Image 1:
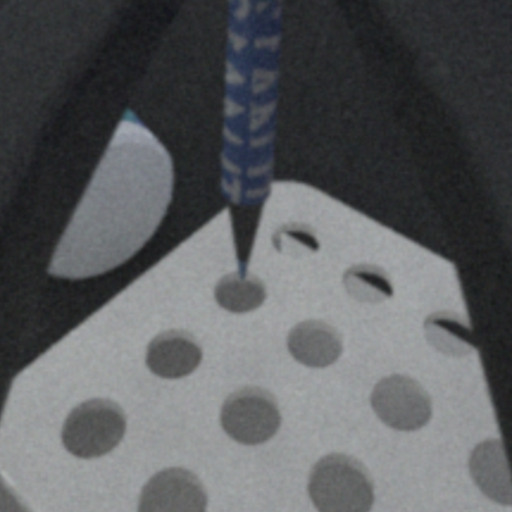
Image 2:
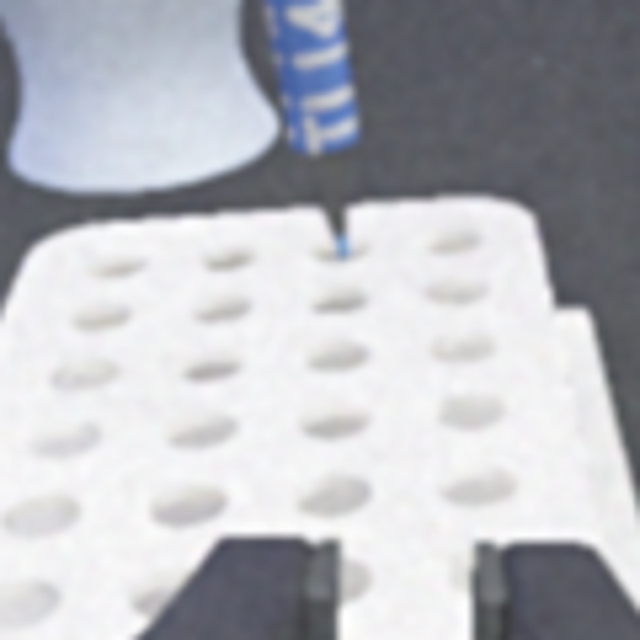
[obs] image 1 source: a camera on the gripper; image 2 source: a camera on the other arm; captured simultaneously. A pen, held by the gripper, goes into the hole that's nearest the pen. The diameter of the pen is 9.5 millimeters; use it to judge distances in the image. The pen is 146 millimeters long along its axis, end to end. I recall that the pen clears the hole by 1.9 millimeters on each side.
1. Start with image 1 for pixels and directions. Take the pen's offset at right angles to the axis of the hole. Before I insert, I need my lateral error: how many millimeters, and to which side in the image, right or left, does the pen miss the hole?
2.3 mm, left
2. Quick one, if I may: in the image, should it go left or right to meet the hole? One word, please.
right
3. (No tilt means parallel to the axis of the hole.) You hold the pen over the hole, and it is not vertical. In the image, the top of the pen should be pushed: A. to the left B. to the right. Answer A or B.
A
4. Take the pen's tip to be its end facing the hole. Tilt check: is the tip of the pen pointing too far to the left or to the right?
left
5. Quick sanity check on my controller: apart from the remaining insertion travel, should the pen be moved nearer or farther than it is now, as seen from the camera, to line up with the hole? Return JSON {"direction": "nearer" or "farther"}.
{"direction": "farther"}
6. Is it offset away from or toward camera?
Toward
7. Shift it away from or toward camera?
Away
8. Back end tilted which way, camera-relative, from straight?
Away from the camera.
